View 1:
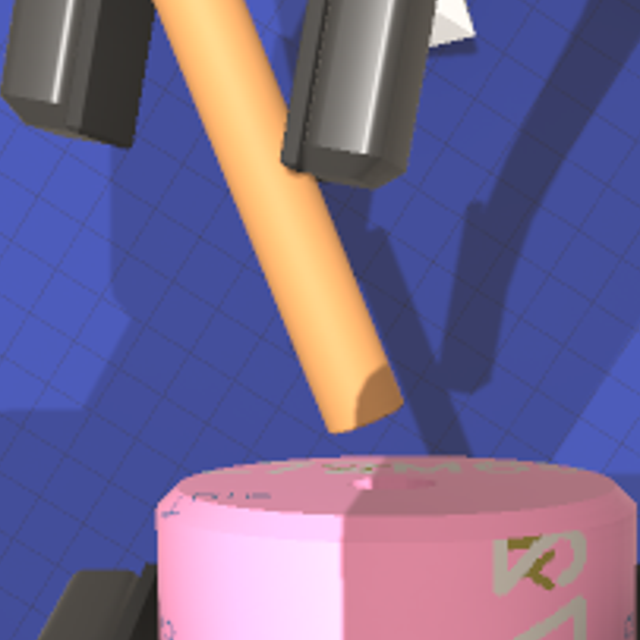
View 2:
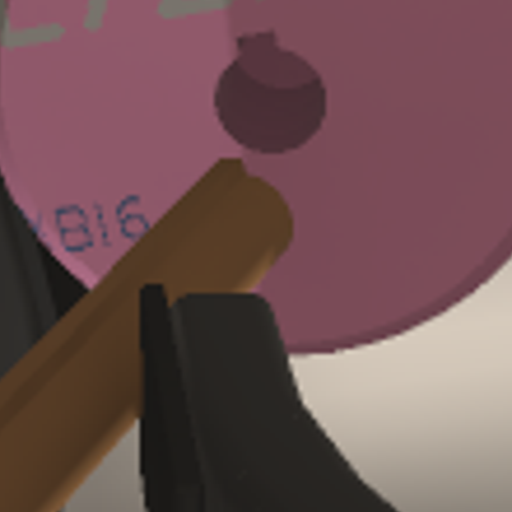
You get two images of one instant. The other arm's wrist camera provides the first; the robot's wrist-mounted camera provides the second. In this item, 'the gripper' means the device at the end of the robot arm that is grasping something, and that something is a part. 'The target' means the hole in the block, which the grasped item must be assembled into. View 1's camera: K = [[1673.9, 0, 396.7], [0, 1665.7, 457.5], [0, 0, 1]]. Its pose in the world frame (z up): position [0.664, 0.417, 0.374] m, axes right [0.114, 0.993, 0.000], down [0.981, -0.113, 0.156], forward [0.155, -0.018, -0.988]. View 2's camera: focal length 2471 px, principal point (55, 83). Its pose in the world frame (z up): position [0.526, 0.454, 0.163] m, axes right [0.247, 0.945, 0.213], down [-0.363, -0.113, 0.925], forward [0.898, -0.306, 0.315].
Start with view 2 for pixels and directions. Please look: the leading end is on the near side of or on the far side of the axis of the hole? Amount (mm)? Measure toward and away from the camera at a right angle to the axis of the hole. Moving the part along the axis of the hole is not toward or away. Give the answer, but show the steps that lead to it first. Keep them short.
View 2: leading end at (248, 216), hole at (270, 101)
View 1: leading end at (367, 418), hole at (393, 483)
Let g be the gap along the axis, d the offset away from view 2's camera, and s the offset to the right in view 2
s ≈ 0.2 mm
In view 2 it looks 8.3 mm out along the axis: 0.33 g + 0.94 d = 8.3
In view 1 it looks 5.7 mm out along the axis: 0.99 g - 0.13 d - 0.05 s = 5.7
Solving: g = 6.6 mm, d = 6.5 mm
Answer: far side, 6.5 mm

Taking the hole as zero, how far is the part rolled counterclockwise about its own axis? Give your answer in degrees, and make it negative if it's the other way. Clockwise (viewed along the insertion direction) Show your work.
Across its leading end, its midline runs from (233, 163) to (263, 267)
Matched to the hole, that would run from (235, 163) to (261, 267)
So it's rolled about 2° counterclockwise
Answer: 2

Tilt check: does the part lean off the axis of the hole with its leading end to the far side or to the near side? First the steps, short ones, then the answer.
Leading end at (248, 216)
30 mm back along its center line: (46, 436)
If it were straight, that would be at (210, 401)
The difference has a component of 85.1 px to the far side
At about 14.87 px/mm, that's 85.1 / 14.87 = 5.7 mm
Its rear end leans asin(5.7 / 30) = 11° that way, so its leading end points to the near side
Answer: near side

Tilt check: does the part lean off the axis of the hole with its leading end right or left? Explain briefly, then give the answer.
Leading end at (248, 216)
30 mm back along its center line: (46, 436)
If it were straight, that would be at (210, 401)
The difference has a component of 155.3 px left
At about 16.59 px/mm, that's 155.3 / 16.59 = 9.4 mm
Its rear end leans asin(9.4 / 30) = 18° that way, so its leading end points right
Answer: right
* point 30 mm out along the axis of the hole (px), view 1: (391, 152)
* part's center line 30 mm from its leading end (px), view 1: (236, 93)
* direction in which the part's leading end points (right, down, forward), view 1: [0.36, 0.91, 0.18]
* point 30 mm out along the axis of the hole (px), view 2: (237, 259)
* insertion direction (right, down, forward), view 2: [0.15, -0.32, 0.94]
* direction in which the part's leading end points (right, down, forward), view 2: [0.47, -0.41, 0.78]
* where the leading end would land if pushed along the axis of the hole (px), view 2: (255, 183)
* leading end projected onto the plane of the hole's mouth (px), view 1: (367, 493)

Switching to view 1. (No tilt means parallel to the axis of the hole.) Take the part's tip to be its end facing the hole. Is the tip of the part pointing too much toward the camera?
No
